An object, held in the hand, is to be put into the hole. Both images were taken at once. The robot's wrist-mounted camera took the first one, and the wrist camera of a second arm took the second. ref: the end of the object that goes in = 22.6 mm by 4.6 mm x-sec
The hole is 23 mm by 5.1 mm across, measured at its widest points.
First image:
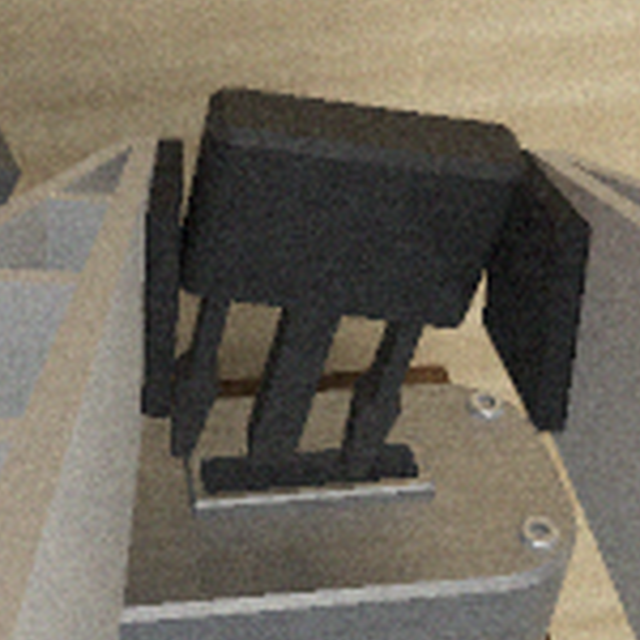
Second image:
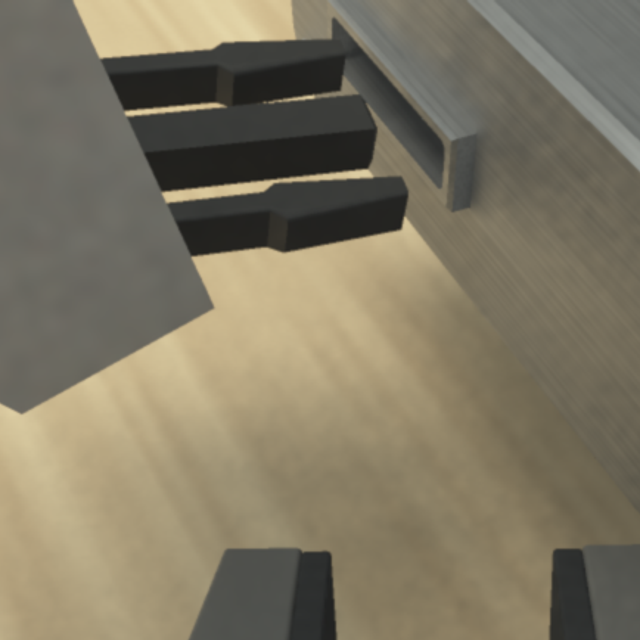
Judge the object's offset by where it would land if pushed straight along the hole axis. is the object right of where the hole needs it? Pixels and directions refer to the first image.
no

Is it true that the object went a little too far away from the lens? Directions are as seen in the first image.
No

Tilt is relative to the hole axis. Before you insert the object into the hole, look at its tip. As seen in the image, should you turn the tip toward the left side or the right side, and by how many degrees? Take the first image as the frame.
The right side, 8 degrees

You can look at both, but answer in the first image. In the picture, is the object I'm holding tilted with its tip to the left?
Yes

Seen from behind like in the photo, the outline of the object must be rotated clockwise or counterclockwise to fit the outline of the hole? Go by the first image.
counterclockwise

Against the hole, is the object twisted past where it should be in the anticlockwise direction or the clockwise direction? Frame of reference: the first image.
clockwise

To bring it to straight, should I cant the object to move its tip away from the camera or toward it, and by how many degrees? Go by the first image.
Tip toward the camera, 2°

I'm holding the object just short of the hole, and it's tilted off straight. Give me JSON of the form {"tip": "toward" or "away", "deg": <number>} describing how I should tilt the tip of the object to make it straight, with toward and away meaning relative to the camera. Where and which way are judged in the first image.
{"tip": "toward", "deg": 2}
